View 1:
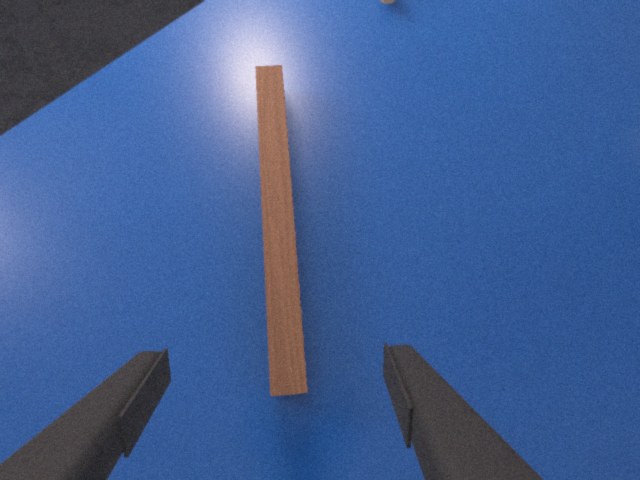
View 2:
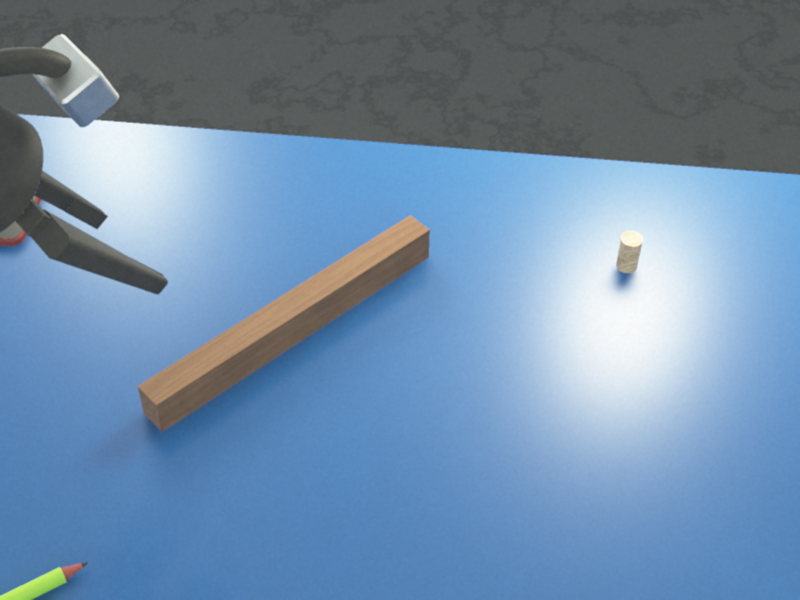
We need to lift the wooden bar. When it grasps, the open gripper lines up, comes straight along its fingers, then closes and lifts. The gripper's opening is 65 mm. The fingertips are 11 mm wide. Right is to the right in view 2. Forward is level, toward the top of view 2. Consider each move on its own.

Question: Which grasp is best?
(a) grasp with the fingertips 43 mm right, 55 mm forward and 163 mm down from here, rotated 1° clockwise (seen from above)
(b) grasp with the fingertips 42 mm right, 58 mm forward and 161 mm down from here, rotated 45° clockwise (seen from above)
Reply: (a)
